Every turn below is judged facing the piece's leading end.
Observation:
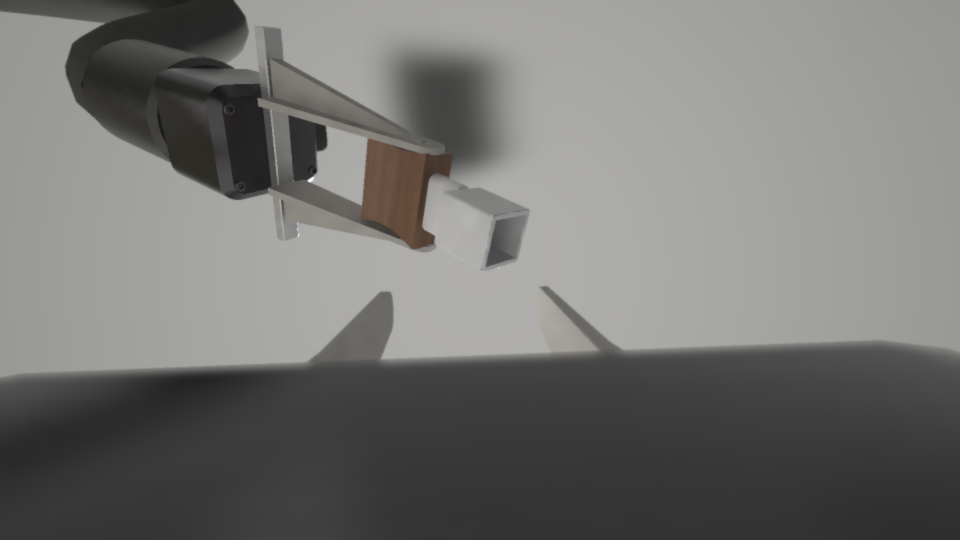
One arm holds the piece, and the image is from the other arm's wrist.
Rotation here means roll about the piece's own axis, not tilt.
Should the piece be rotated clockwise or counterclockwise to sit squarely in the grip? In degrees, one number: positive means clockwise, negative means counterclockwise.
-5
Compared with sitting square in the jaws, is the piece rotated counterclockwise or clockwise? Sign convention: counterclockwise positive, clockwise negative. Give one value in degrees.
-5
